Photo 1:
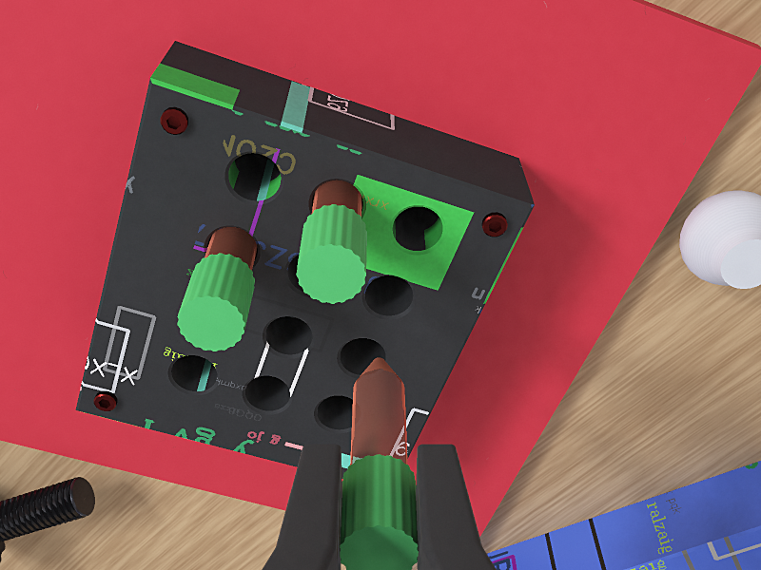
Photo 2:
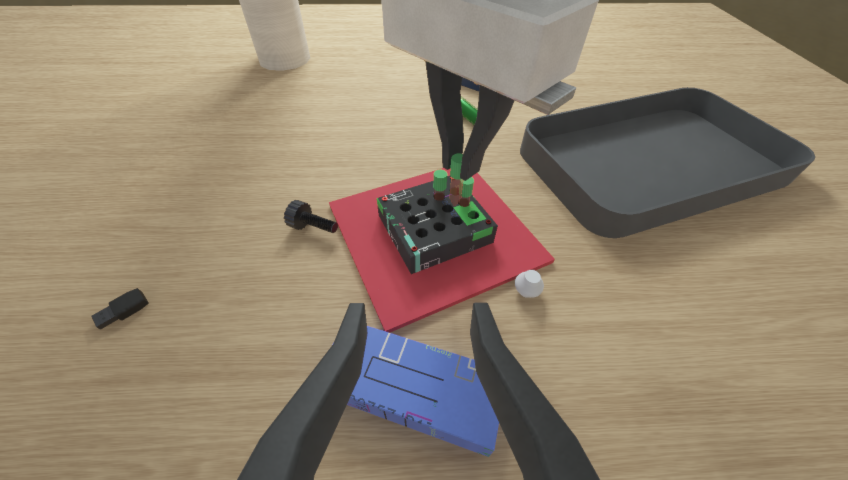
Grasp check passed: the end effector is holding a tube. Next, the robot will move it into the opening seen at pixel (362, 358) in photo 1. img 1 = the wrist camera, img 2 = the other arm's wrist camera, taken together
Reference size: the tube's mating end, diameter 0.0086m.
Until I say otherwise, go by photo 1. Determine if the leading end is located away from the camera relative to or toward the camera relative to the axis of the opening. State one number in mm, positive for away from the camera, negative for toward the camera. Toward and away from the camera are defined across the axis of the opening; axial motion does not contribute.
-12
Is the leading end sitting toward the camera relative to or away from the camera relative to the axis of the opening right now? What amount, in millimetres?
Toward, 12 mm
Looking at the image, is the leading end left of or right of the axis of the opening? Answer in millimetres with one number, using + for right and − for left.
+3
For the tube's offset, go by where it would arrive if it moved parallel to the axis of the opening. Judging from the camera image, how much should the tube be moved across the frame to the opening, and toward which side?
3 mm toward the left
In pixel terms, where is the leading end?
[379, 362]
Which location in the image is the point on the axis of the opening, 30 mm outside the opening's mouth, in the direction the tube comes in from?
[360, 464]
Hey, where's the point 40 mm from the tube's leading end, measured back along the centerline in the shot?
[378, 539]
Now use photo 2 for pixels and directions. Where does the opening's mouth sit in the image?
[439, 226]
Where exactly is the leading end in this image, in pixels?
[454, 205]
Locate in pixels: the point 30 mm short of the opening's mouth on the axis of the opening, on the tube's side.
[441, 197]
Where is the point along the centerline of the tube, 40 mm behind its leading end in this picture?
[459, 161]
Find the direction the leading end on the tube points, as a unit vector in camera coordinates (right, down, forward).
[-0.01, 0.65, 0.76]
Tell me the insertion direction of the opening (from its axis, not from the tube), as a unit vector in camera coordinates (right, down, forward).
[-0.01, 0.65, 0.76]
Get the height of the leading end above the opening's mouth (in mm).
17 mm
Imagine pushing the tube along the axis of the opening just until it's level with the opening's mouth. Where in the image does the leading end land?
[452, 220]
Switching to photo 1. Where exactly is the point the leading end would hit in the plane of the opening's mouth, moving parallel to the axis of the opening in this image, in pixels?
[379, 308]
